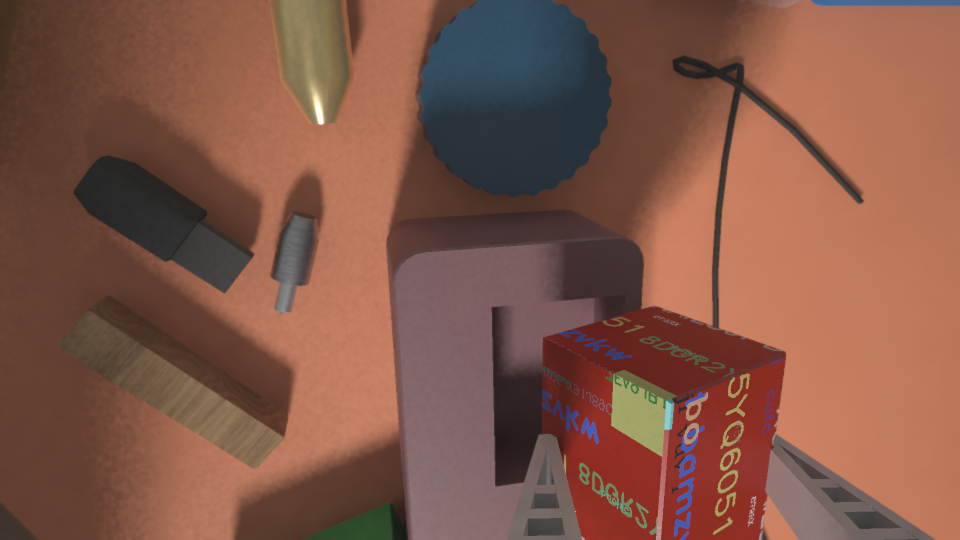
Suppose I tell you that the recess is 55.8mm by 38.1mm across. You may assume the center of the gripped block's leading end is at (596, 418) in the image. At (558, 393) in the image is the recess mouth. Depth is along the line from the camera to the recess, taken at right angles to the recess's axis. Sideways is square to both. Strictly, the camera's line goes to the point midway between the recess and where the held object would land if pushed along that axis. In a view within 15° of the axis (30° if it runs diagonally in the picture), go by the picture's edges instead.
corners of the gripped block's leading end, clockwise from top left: (543, 338), (651, 307), (639, 481), (541, 531)
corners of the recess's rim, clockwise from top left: (491, 307), (625, 295), (617, 468), (495, 486)
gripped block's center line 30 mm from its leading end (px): (691, 476)
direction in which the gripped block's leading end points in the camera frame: [-0.54, -0.23, 0.81]
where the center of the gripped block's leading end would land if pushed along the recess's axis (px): (575, 390)
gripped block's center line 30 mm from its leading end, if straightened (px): (650, 488)
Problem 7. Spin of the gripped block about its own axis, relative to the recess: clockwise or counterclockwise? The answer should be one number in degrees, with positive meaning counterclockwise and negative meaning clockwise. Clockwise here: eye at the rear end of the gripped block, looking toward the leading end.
0
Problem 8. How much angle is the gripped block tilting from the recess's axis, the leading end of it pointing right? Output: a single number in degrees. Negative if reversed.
-17
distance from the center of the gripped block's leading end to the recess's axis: 5 mm
